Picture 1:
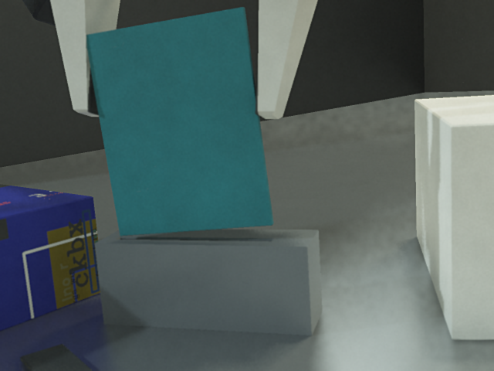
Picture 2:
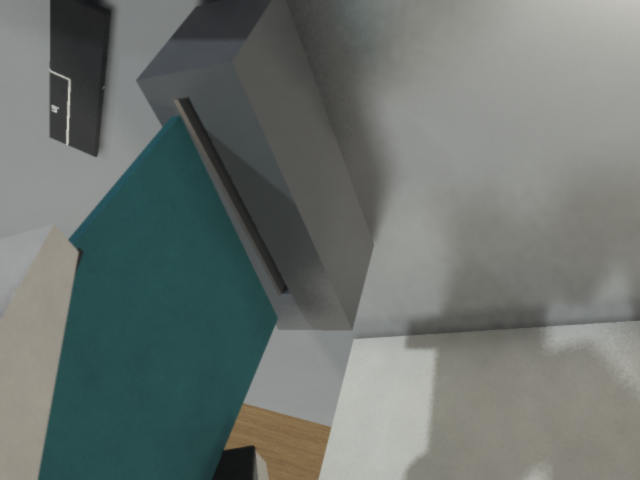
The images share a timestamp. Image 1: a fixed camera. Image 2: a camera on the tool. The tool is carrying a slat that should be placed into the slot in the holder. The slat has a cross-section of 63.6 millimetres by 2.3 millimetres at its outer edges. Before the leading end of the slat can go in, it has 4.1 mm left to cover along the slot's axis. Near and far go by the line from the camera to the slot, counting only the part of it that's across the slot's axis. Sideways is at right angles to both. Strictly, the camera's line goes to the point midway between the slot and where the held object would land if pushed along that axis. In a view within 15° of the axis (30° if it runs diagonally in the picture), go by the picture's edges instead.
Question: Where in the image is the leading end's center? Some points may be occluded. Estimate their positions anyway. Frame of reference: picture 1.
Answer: (194, 230)
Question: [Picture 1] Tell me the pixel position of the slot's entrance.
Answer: (192, 238)
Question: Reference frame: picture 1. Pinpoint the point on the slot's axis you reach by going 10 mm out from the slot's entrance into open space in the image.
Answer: (190, 214)
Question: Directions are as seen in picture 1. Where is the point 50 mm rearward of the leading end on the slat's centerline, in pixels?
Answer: (174, 101)
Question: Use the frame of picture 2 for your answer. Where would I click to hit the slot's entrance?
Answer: (240, 211)
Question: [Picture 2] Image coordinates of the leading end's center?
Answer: (231, 229)
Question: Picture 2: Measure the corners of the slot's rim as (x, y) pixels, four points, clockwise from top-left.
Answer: (176, 101), (187, 99), (290, 295), (281, 295)
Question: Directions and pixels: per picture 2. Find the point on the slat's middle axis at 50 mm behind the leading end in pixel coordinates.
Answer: (135, 399)
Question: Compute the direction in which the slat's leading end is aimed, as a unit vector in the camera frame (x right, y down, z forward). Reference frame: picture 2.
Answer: [0.27, -0.65, 0.71]
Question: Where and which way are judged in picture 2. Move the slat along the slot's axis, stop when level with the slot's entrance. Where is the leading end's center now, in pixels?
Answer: (236, 217)
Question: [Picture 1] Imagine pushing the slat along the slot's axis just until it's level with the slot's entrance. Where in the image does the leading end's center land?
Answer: (195, 240)
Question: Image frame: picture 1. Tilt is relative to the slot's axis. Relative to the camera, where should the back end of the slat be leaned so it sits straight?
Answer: Toward the camera
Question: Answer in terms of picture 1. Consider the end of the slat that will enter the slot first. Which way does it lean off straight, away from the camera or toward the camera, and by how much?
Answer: Toward the camera, 1.9°
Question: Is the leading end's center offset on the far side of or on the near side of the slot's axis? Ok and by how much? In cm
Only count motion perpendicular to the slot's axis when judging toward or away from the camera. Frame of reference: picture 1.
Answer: Near side, 0.27 cm
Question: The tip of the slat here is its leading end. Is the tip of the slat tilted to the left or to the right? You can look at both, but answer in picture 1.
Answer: The tip is tilted to the right.
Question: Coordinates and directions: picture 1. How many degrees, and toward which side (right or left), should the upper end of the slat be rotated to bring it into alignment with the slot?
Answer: 3.9° to the right
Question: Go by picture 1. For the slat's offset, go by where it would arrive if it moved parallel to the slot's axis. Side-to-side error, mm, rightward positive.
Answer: 1.1 mm
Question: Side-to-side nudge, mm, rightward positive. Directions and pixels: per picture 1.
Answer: -1.1 mm
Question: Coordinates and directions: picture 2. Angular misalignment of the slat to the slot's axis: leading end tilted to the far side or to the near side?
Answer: Far side
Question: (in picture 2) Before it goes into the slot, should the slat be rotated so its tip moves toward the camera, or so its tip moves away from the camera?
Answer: It should be rotated so its tip moves toward the camera.
